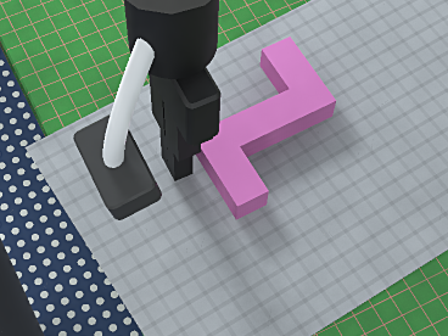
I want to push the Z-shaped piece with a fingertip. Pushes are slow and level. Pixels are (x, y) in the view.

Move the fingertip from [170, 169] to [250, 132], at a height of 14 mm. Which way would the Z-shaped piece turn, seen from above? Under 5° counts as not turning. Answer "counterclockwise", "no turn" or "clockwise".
no turn

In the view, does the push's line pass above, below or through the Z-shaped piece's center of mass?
Through it

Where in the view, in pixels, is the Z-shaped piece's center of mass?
[264, 125]

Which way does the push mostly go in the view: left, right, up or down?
right
